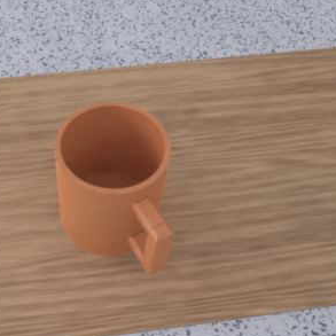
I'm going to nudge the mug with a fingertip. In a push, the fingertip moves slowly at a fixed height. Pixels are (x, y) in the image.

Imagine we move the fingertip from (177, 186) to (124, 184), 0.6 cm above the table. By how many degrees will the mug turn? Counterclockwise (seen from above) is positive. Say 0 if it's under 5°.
34
